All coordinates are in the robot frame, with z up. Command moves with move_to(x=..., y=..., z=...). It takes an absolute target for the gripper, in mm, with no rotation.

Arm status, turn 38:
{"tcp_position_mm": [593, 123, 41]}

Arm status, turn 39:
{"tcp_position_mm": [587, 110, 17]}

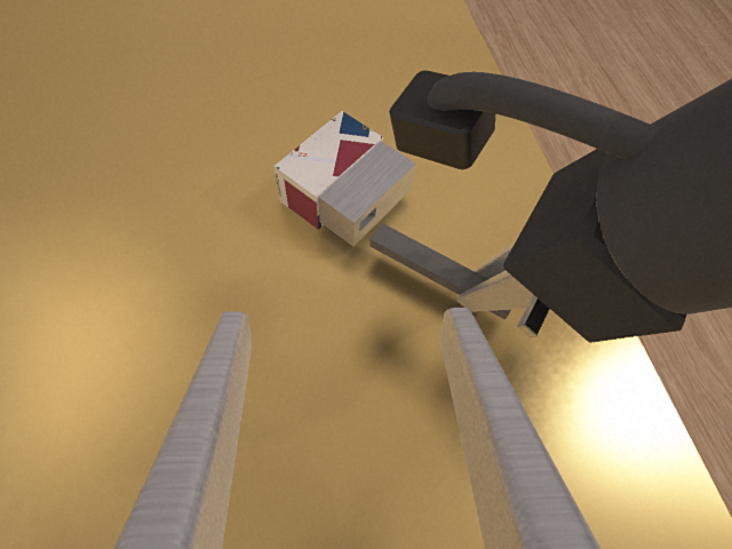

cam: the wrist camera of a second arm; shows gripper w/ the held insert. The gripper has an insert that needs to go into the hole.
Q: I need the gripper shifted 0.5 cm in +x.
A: move_to(x=592, y=110, z=17)
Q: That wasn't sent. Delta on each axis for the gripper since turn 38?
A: [-6, -13, -24]
